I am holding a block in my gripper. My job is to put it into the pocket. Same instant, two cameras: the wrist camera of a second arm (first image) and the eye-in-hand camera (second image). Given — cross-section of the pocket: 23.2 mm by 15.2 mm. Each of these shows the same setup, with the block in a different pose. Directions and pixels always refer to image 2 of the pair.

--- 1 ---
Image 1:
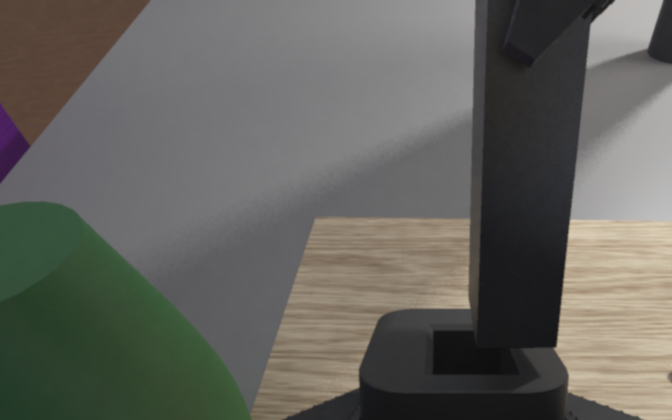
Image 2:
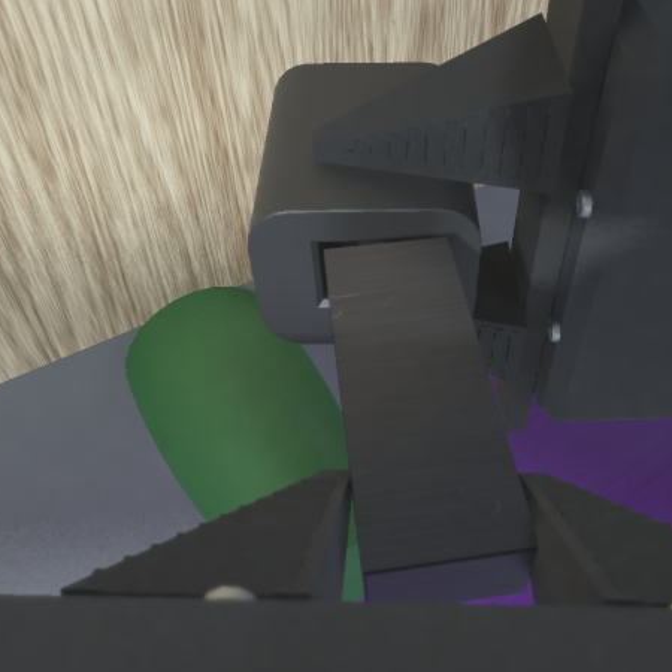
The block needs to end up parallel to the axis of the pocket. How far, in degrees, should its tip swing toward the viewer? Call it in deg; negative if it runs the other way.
0
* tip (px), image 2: (386, 269)
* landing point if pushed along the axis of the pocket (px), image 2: (385, 249)

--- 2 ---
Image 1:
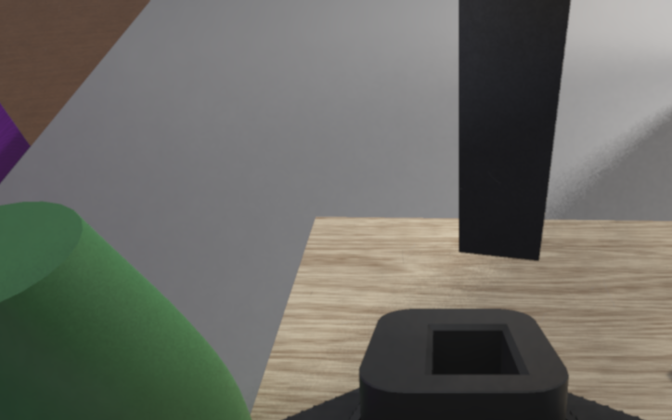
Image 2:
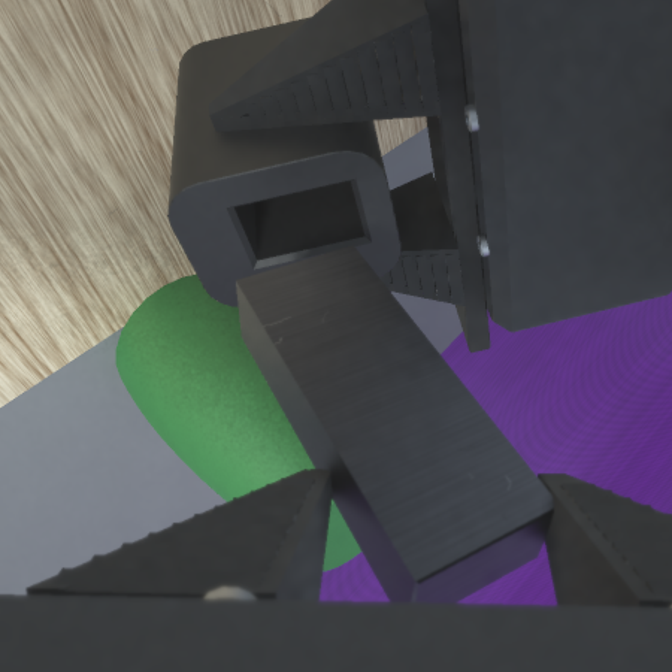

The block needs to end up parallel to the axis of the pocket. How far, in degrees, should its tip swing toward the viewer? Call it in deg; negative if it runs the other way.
2
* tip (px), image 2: (296, 290)
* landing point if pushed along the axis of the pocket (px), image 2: (288, 205)

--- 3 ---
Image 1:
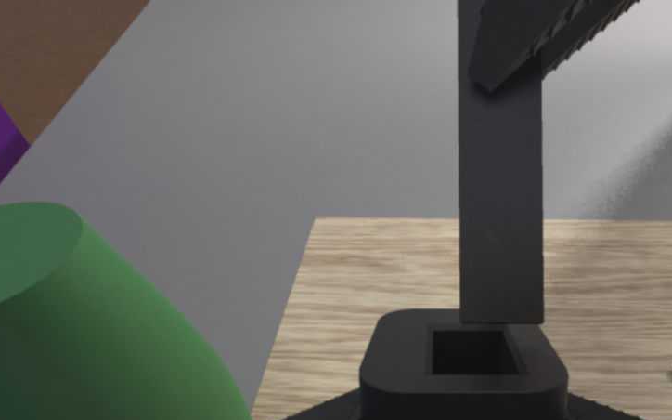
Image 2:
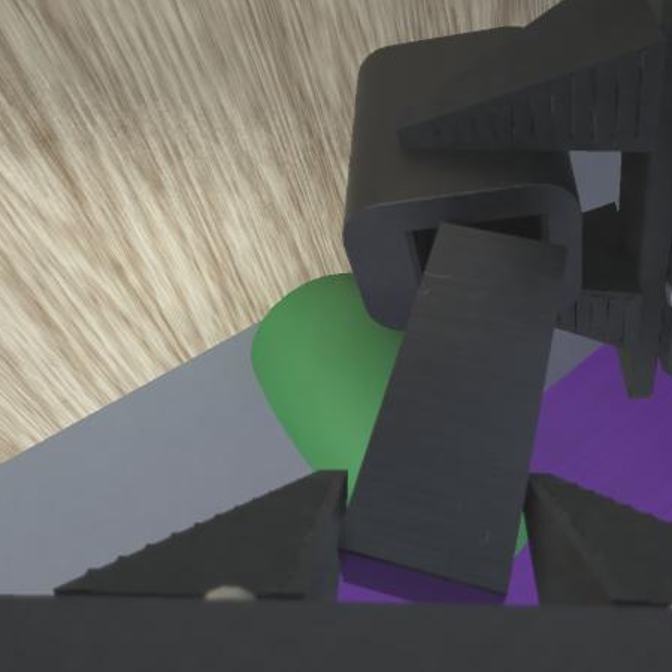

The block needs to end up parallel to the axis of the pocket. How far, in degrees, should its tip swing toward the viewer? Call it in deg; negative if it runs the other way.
-1
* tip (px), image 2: (499, 259)
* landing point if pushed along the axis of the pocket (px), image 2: (497, 232)

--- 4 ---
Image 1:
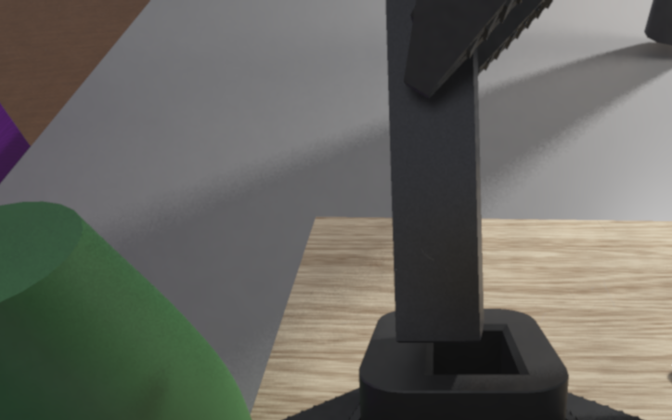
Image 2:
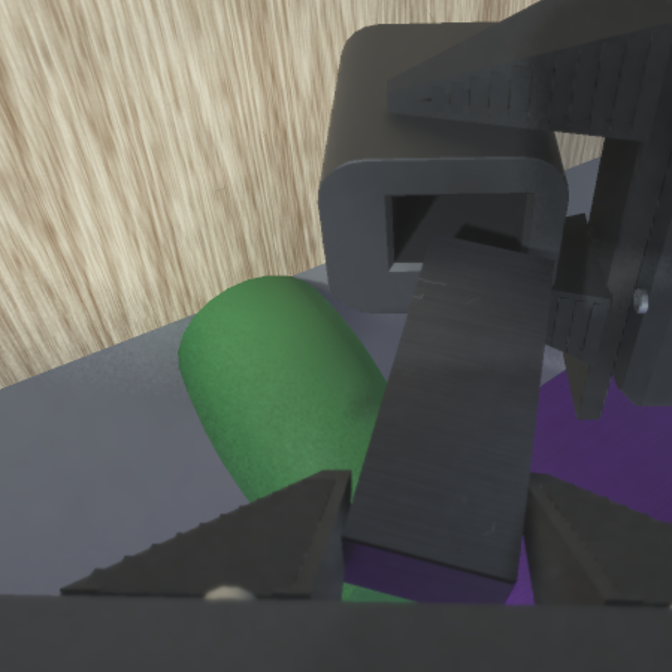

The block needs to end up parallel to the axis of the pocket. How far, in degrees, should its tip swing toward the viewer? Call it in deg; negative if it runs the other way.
0
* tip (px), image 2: (486, 272)
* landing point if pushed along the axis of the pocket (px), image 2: (484, 256)
